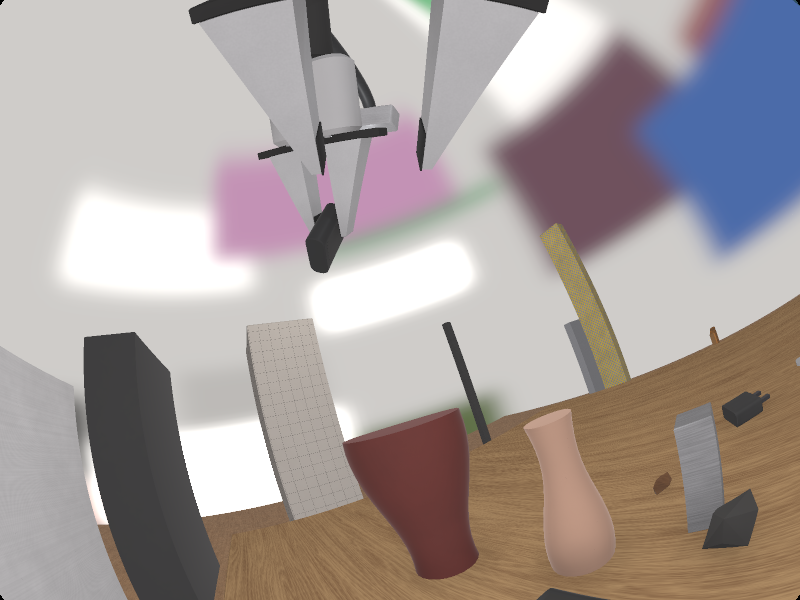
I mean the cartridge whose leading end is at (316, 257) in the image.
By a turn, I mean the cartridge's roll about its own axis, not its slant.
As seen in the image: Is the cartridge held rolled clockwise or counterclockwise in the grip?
Clockwise
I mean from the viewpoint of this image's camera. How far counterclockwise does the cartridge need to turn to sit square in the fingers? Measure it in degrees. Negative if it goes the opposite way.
17
